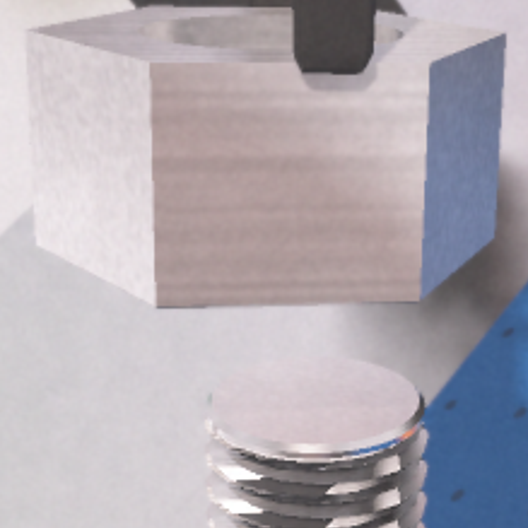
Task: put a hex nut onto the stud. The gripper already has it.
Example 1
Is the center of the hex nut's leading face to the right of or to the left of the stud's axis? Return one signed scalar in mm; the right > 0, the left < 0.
-3.7
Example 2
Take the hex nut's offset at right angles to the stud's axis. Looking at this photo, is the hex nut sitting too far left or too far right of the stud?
It's sitting too far left.
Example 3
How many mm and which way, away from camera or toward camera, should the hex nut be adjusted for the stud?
3.6 mm away from the camera.
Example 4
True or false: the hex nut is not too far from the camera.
True
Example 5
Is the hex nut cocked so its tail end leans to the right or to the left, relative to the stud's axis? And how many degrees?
1.0° right
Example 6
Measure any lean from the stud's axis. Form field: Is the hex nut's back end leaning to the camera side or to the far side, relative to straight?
The back end leans 2.5° to the far side.
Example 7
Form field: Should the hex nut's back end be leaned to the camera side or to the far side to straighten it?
The back end should be leaned 2.5° to the camera side.
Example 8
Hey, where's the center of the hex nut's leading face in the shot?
x=270, y=244
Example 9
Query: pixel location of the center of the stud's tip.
x=315, y=397
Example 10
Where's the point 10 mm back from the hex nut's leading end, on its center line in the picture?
x=270, y=121
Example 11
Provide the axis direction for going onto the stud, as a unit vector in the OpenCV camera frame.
[-0.01, 0.93, 0.37]
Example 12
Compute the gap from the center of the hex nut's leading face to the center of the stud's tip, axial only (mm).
15.3
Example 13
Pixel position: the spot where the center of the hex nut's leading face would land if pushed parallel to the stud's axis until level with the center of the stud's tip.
x=272, y=415
